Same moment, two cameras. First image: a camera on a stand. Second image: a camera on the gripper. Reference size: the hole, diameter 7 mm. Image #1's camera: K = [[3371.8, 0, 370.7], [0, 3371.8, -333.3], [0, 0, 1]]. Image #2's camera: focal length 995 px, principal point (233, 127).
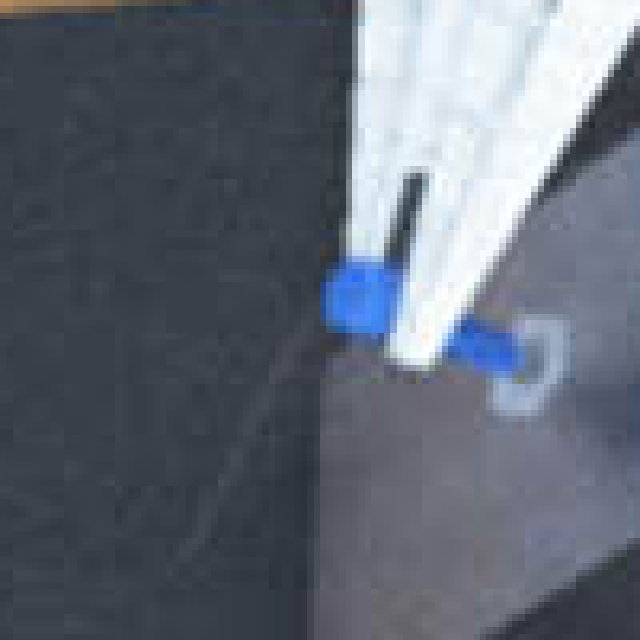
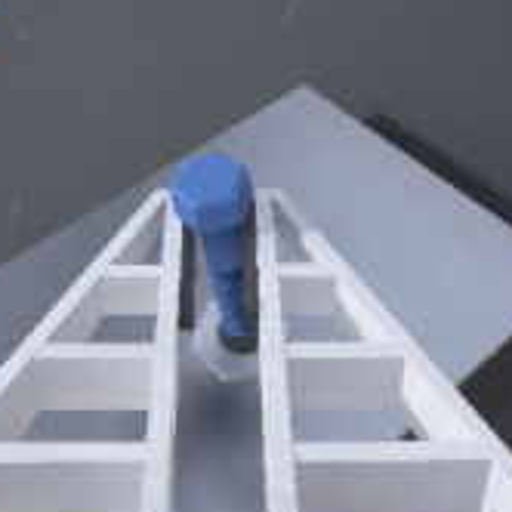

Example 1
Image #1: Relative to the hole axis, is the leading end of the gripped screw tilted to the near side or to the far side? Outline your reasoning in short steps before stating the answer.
If it were straight, the gripped screw would be seen about 59° from end-on
It's seen about 50° from end-on
Its tail end leans 59 - 50 = 9° to the near side, so its leading end points to the far side
Final answer: Far side

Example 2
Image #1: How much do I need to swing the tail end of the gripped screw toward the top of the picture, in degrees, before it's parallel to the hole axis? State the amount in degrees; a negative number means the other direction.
3

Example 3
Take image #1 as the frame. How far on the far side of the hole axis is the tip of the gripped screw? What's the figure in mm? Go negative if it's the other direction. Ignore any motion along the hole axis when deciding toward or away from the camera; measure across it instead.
0.0
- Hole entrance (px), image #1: (523, 362)
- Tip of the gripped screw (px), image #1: (507, 356)
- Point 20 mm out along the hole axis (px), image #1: (407, 306)
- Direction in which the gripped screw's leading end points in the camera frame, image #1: [0.73, 0.40, 0.55]
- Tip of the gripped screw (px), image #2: (242, 321)
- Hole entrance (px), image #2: (242, 333)
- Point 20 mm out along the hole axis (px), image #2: (244, 246)
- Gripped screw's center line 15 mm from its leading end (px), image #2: (226, 253)
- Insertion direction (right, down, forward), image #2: [-0.01, 0.74, 0.68]
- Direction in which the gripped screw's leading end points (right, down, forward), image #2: [0.16, 0.76, 0.63]
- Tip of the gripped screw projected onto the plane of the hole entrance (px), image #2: (242, 332)
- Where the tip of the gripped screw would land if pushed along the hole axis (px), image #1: (522, 363)
